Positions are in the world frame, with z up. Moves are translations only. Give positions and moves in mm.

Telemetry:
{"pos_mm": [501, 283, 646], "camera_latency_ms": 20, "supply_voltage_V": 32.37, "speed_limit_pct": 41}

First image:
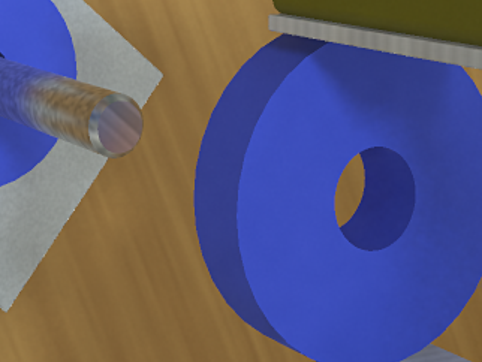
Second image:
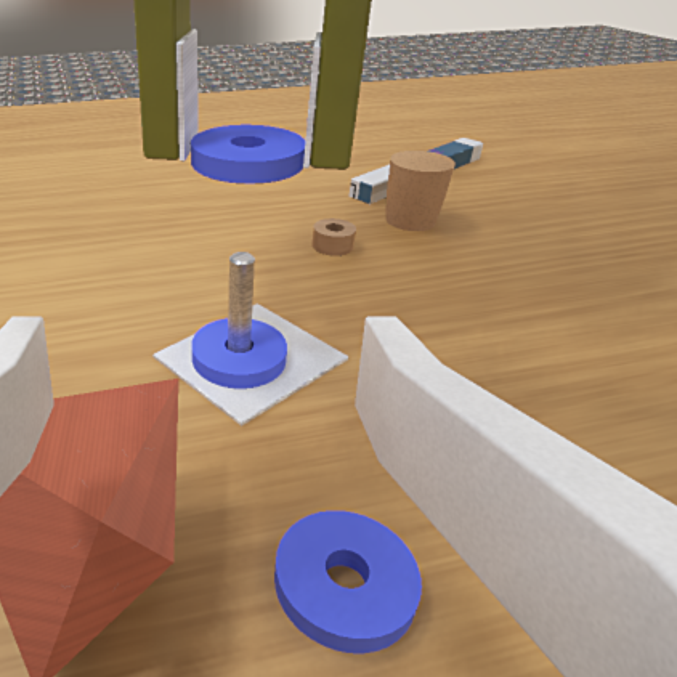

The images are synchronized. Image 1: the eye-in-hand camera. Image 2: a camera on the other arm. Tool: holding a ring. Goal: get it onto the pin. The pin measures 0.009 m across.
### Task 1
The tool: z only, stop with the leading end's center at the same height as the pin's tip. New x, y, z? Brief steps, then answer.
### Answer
Now at [501, 283, 646]
Move by [0, 0, -32]
x: 501 + 0 = 501
y: 283 + 0 = 283
z: 646 - 32 = 614
=> [501, 283, 614]
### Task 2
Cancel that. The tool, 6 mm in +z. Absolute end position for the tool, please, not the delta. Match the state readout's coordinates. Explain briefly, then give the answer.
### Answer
Now at [501, 283, 646]
Move by [0, 0, 6]
x: 501 + 0 = 501
y: 283 + 0 = 283
z: 646 + 6 = 652
=> [501, 283, 652]
